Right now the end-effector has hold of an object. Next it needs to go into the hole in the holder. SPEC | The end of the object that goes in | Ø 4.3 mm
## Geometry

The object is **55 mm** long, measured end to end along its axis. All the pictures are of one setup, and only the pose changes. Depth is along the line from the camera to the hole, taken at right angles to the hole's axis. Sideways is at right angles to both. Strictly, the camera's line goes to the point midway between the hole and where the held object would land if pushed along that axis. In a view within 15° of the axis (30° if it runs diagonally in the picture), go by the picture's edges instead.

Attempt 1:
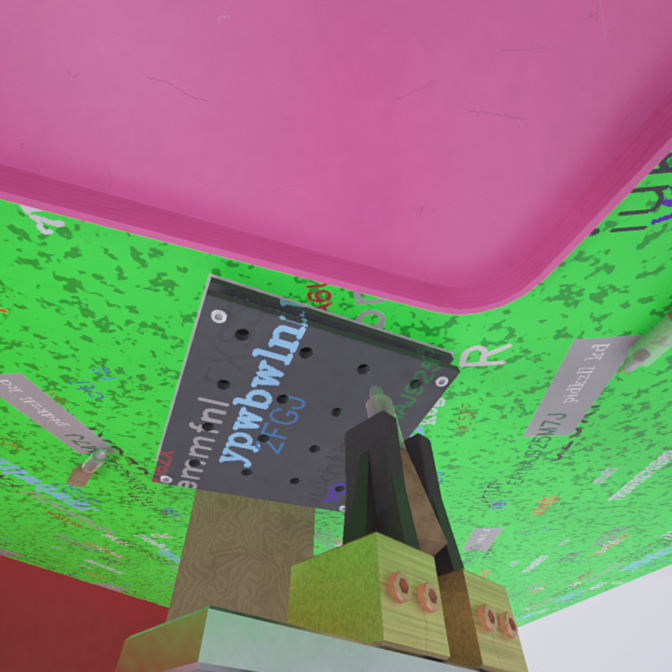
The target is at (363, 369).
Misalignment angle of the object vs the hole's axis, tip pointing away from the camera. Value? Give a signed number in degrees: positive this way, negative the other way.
1

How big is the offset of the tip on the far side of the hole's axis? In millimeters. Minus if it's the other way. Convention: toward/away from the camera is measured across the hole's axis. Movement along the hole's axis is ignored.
-1.6

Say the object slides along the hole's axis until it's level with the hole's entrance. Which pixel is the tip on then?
(368, 364)

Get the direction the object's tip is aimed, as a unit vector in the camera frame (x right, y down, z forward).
[-0.09, -0.58, 0.81]

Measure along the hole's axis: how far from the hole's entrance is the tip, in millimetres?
11.5 mm

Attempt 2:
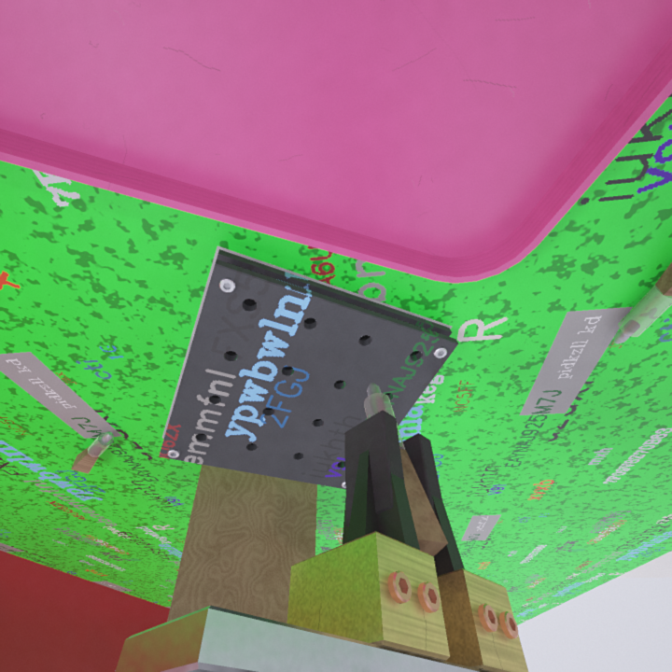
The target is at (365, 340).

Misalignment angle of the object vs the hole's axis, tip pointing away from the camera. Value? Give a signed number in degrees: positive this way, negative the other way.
-1

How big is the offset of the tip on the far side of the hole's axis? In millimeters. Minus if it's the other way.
1.7

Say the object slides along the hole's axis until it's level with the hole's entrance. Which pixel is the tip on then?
(361, 345)

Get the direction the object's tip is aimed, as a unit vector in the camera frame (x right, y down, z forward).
[-0.11, -0.60, 0.79]

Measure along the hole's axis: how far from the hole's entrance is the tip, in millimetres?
21.9 mm

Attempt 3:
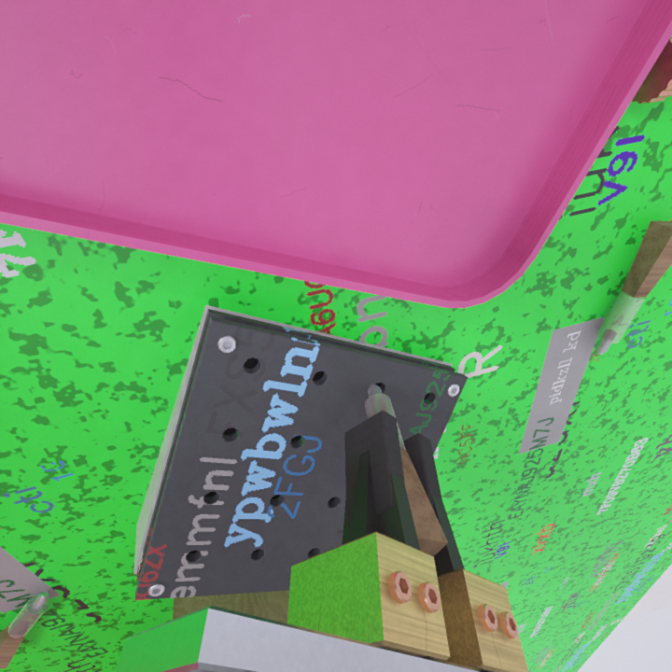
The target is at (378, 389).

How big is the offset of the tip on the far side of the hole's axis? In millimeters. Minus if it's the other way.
-3.0

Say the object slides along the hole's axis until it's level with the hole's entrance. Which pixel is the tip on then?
(372, 385)

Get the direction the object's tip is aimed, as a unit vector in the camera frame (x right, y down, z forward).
[-0.10, -0.59, 0.80]

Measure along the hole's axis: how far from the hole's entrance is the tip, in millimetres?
0.5 mm

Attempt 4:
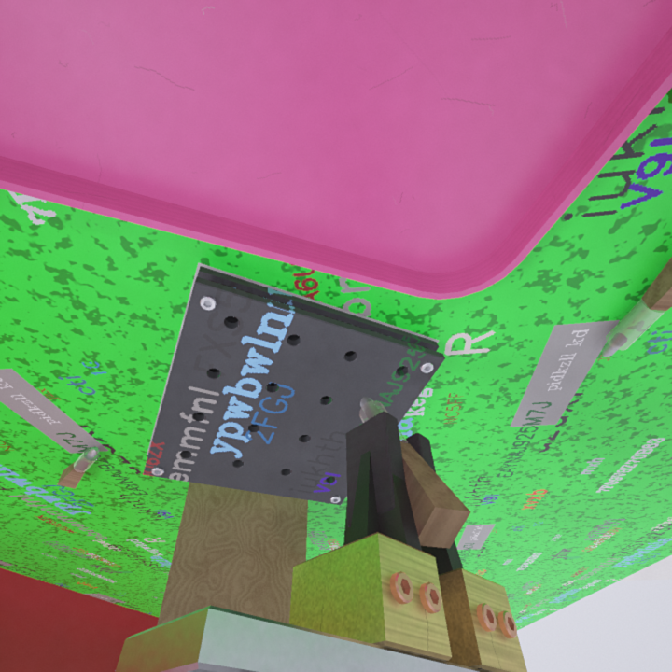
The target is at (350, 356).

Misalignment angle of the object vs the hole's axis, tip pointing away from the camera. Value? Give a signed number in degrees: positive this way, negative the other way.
10

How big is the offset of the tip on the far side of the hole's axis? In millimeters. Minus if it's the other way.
4.7

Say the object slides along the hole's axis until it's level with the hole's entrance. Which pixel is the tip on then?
(355, 365)

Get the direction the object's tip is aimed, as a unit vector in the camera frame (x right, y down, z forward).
[-0.23, -0.38, 0.89]

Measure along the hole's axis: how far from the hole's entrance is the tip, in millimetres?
18.3 mm

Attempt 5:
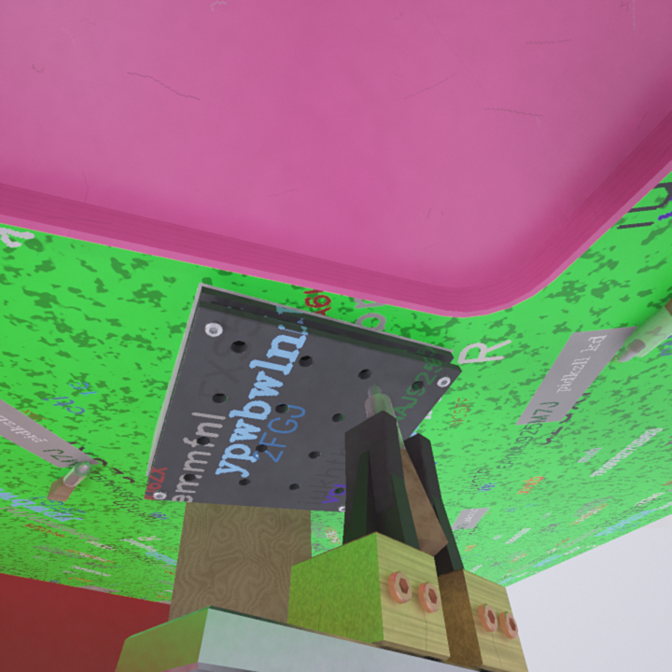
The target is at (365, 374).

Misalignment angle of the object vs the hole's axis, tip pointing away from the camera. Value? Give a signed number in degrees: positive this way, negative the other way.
4

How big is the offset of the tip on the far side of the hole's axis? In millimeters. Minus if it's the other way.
-0.6

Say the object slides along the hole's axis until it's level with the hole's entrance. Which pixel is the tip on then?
(368, 372)

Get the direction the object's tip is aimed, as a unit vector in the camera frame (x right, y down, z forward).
[-0.10, -0.59, 0.80]

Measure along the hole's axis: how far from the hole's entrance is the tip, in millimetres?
6.7 mm

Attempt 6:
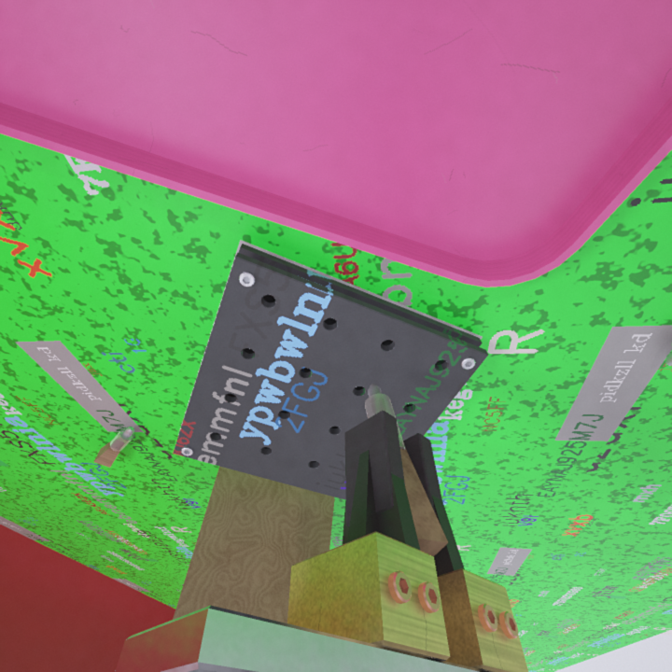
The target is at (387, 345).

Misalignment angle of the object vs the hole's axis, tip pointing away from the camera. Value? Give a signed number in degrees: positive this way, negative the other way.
-3

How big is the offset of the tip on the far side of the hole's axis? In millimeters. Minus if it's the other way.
4.8

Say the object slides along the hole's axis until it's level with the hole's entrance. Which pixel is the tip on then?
(369, 359)

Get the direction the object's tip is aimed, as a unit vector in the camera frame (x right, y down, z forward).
[-0.10, -0.59, 0.80]

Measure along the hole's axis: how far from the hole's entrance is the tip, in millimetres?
14.7 mm

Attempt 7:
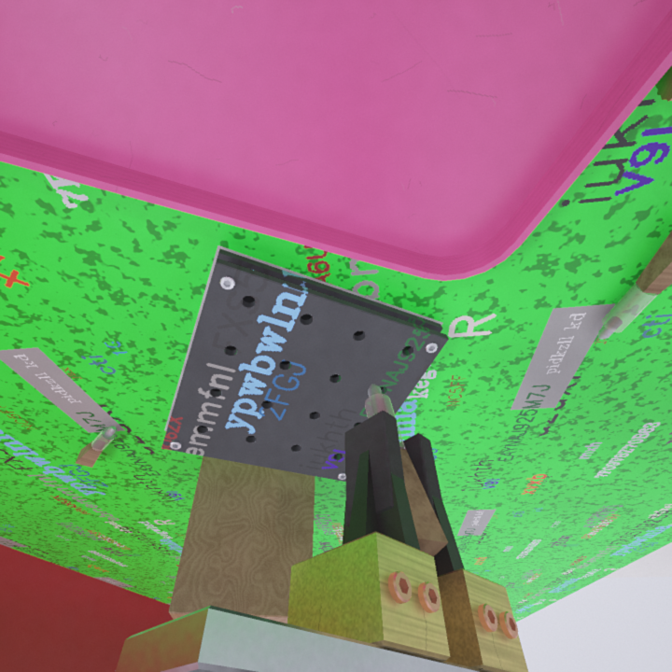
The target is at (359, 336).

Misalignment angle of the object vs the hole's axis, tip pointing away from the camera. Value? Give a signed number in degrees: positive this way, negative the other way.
0

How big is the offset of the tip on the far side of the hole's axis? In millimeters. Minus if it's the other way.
0.0

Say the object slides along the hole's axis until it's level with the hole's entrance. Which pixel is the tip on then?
(359, 336)

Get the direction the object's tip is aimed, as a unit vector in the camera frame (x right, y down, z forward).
[-0.10, -0.59, 0.80]

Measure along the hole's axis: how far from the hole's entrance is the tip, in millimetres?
28.8 mm
